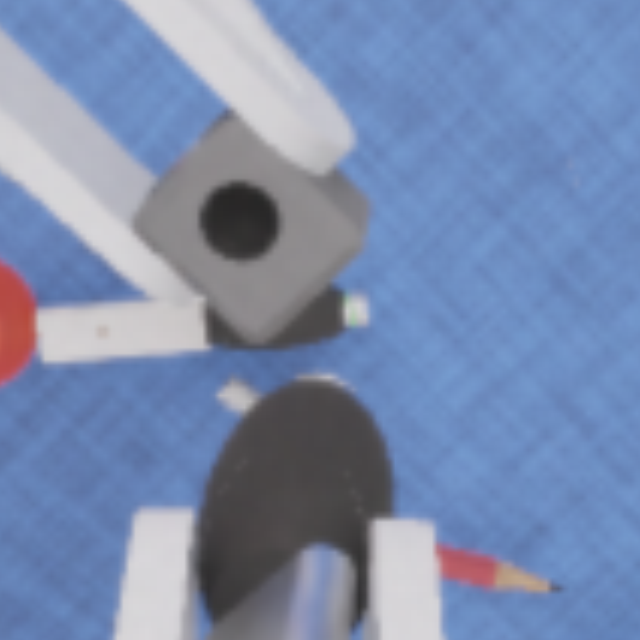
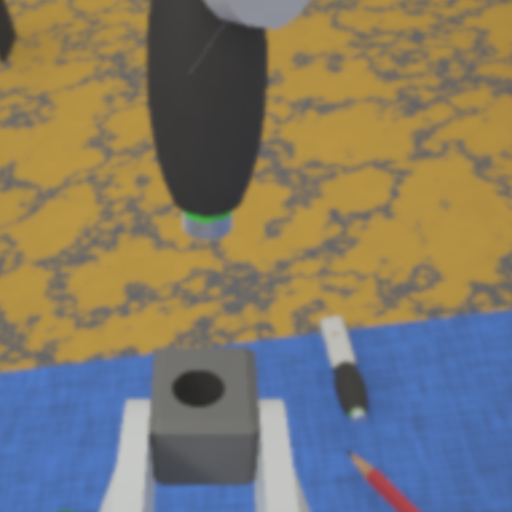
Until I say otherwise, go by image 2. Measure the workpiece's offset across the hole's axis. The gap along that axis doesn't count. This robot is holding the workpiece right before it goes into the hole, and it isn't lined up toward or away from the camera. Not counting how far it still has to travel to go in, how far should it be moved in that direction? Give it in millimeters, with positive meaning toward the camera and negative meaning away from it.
+17 mm

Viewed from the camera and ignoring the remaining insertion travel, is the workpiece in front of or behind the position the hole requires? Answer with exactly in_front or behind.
behind

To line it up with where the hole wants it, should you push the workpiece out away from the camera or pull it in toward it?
Pull in

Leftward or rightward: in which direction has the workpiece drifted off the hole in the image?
Rightward

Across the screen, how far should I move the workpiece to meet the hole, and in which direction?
2 mm to the left
